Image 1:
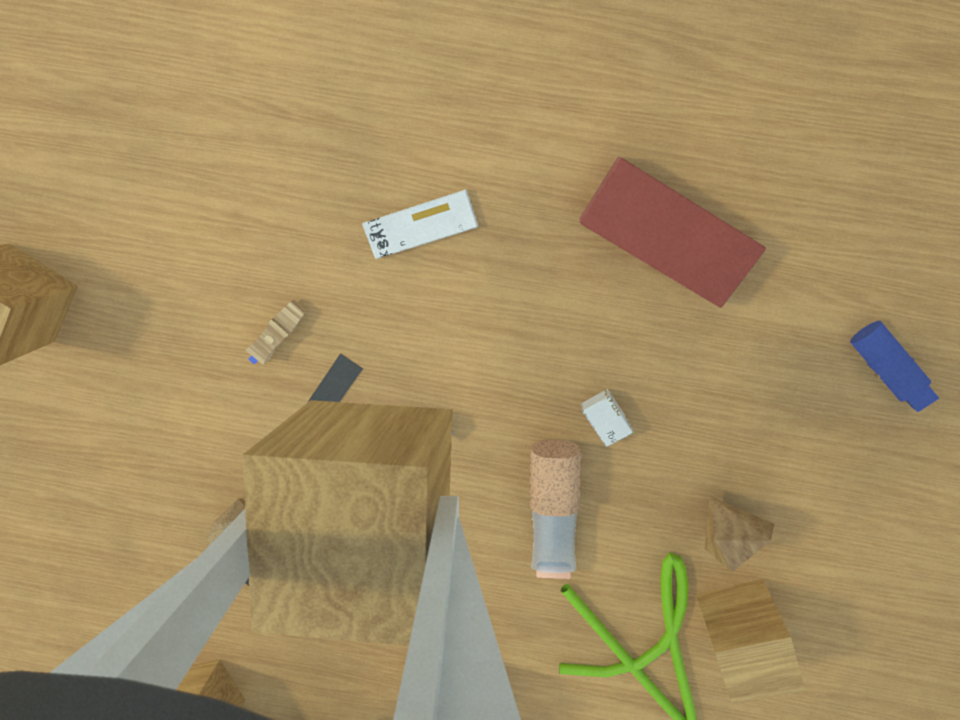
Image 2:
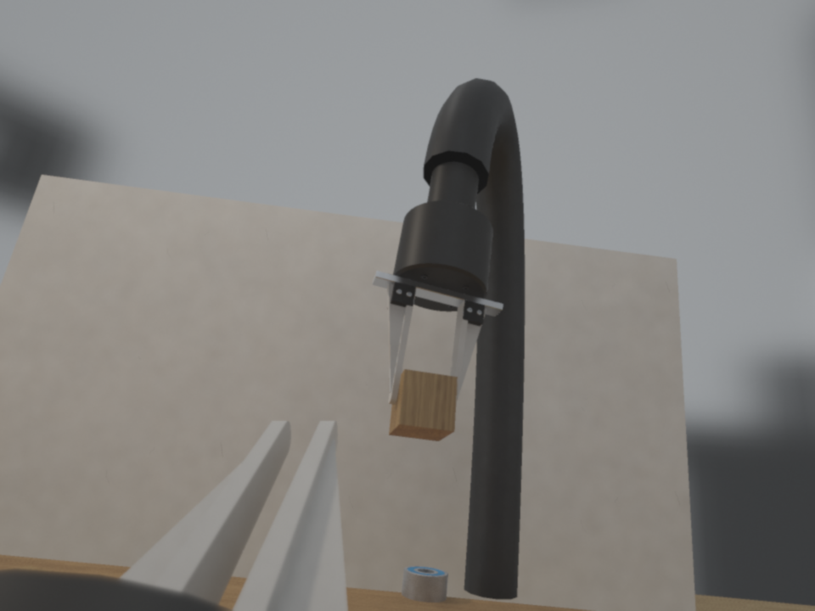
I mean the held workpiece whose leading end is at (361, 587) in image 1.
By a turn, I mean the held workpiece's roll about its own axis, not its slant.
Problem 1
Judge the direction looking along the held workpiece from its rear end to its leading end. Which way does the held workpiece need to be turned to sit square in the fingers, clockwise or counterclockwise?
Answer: counterclockwise
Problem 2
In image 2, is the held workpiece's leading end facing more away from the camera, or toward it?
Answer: toward
